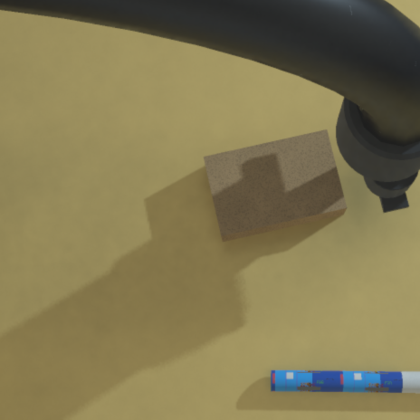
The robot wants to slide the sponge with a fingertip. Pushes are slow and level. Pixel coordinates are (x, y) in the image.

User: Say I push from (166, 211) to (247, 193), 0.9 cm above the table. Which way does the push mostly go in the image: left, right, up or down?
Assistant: right

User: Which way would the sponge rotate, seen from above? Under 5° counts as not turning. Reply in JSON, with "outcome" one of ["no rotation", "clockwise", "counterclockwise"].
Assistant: {"outcome": "no rotation"}
